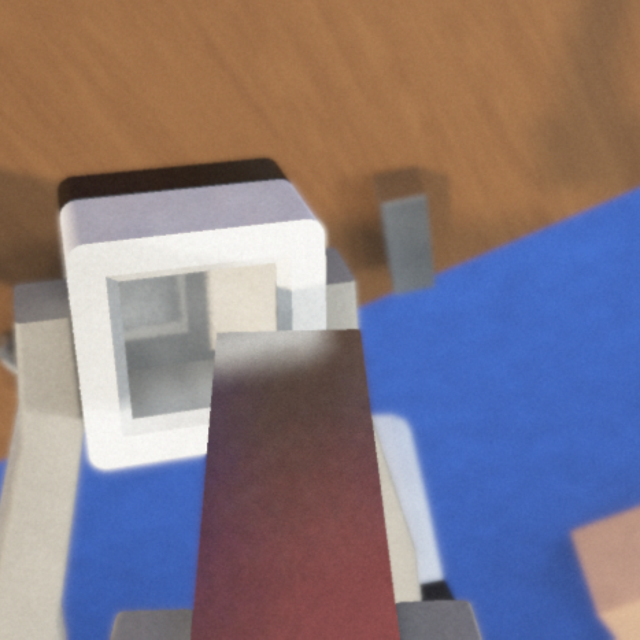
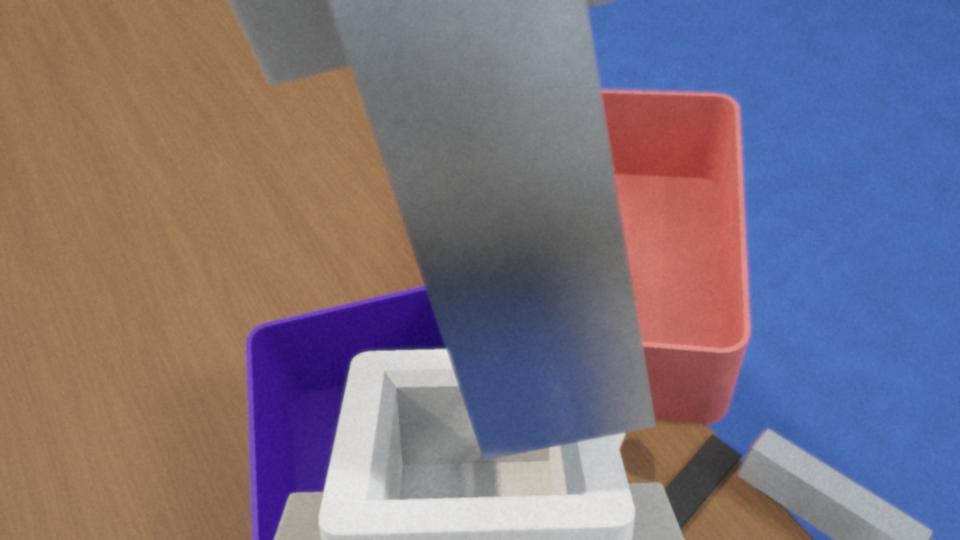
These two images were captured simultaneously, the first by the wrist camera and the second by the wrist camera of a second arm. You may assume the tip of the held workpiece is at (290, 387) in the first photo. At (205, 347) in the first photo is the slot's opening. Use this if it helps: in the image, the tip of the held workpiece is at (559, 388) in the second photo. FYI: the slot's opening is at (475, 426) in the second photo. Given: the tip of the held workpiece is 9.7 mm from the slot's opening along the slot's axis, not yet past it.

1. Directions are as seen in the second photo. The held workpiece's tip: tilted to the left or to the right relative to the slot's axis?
right
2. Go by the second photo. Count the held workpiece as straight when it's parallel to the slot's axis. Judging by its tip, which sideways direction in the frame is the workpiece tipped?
Right
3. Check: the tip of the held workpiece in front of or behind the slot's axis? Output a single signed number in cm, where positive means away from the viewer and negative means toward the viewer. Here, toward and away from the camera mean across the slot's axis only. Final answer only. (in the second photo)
-0.33
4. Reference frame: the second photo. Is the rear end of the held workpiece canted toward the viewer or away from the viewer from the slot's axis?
toward
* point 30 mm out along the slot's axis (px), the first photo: (239, 445)
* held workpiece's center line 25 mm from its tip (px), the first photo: (292, 490)
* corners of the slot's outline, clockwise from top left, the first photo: (119, 286), (279, 267), (283, 402), (133, 425)
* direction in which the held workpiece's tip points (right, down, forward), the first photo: [-0.04, -0.49, 0.87]
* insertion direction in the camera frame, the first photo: [-0.26, -0.39, 0.88]
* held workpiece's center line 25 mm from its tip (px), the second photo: (523, 239)
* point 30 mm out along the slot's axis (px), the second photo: (470, 247)
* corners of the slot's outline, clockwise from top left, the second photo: (395, 377), (552, 373), (570, 484), (381, 489)
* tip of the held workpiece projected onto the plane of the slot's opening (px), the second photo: (557, 442)
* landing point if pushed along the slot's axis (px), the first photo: (277, 359)
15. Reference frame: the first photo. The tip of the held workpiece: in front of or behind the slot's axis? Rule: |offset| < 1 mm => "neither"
behind
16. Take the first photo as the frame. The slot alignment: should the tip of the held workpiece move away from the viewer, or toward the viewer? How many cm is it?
0.74 cm toward
